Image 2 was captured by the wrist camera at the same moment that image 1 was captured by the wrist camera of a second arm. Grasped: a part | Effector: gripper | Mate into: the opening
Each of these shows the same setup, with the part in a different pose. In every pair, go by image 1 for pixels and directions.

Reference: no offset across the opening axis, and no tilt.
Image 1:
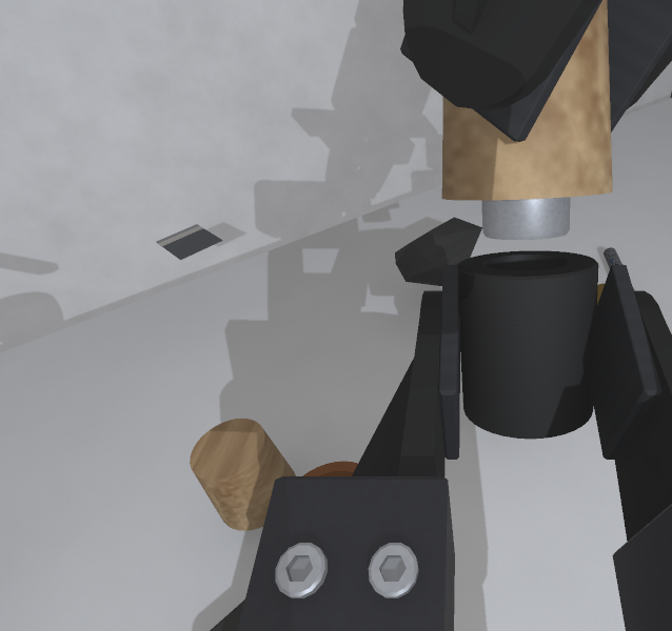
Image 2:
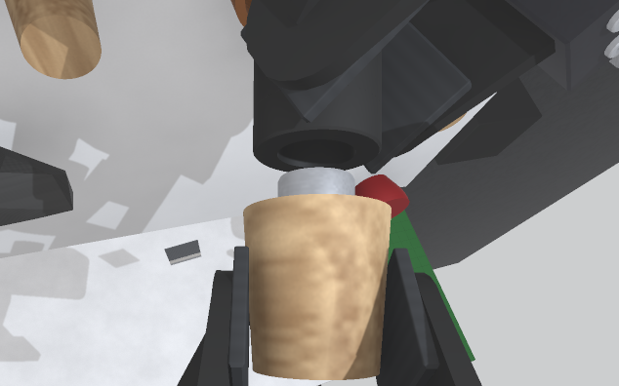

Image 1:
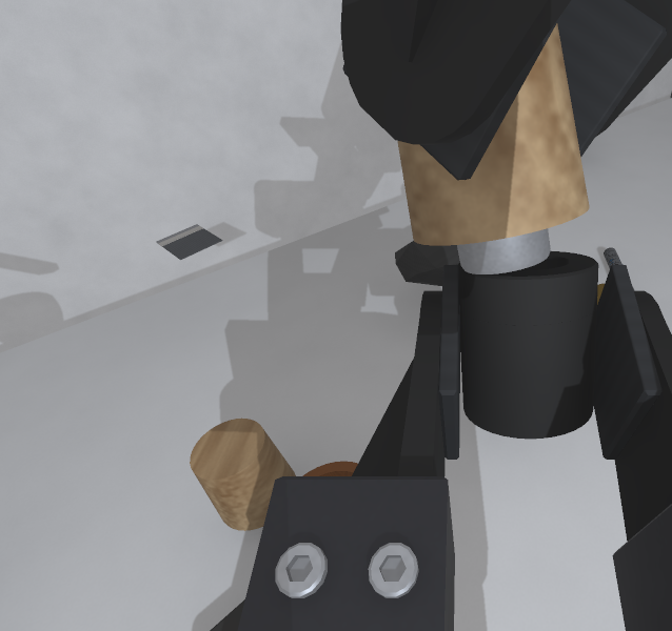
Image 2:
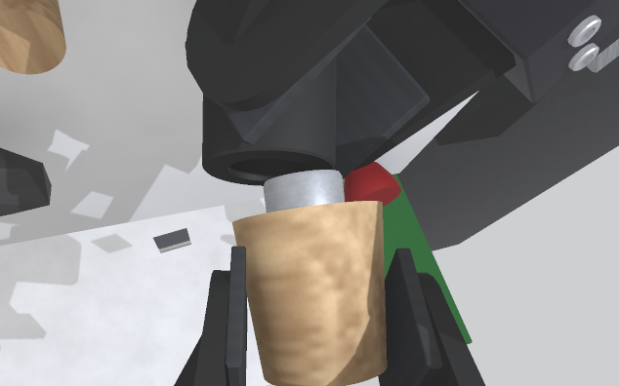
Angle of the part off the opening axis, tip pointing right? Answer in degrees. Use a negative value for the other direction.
8

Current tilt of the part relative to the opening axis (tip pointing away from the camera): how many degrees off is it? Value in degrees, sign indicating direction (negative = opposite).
5

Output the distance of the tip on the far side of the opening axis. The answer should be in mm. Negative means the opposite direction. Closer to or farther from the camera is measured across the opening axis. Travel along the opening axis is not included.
-5.1

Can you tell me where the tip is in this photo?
(505, 260)

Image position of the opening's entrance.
(525, 261)

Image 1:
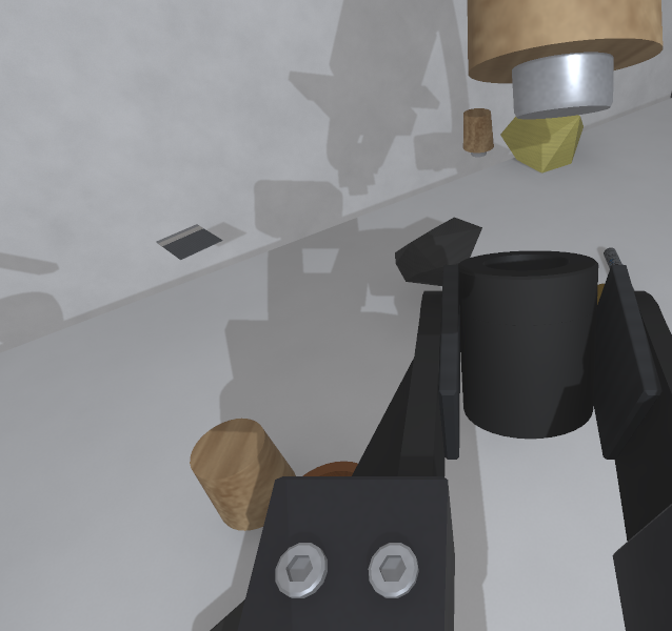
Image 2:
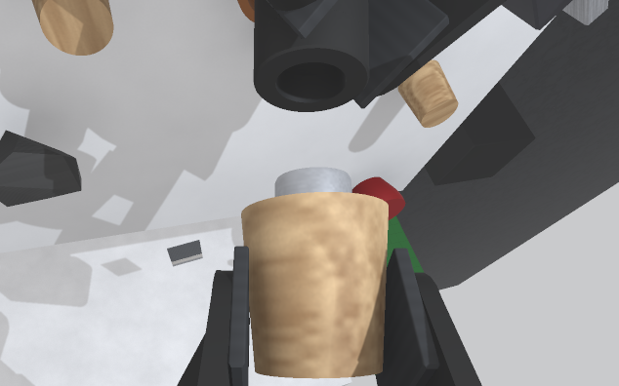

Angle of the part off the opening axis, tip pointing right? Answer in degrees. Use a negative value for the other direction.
2

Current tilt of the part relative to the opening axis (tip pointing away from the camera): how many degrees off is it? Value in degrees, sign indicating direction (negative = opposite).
1

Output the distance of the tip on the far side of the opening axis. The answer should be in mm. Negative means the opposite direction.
-2.5

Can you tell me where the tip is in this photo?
(562, 112)

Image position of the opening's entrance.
(525, 261)
